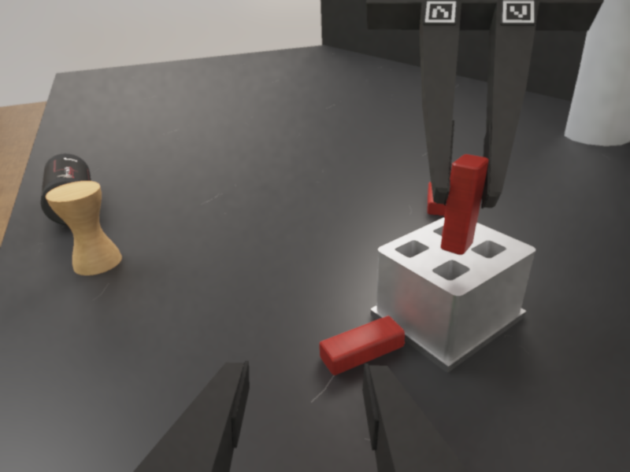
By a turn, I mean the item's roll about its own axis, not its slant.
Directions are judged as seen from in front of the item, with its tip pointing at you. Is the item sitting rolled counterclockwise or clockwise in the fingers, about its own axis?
counterclockwise

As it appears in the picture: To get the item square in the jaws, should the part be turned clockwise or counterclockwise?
counterclockwise

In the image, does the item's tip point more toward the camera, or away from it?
away
